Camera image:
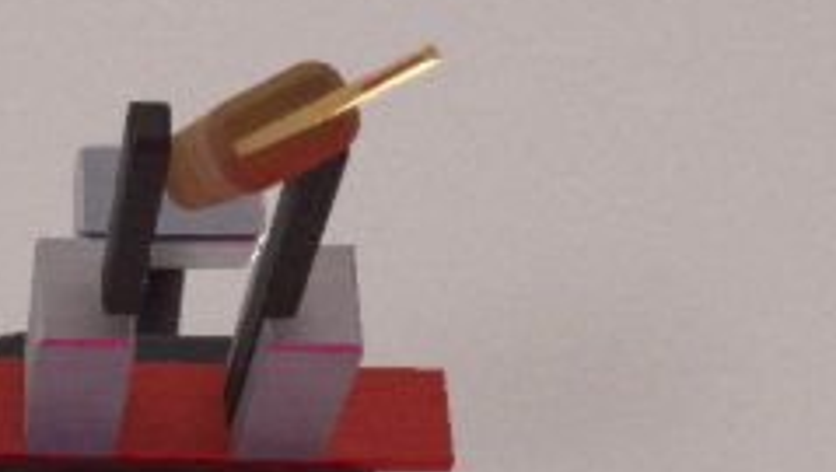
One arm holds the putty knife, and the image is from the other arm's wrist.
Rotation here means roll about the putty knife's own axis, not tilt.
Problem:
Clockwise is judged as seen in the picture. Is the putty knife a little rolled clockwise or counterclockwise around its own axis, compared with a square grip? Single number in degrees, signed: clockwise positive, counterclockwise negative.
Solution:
-29

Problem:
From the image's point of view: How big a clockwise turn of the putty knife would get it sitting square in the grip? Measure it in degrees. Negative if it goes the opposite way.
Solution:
29

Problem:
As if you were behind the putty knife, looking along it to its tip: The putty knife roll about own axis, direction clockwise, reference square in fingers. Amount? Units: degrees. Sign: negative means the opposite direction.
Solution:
29

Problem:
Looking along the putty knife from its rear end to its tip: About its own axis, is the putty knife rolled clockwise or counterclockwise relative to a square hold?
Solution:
clockwise
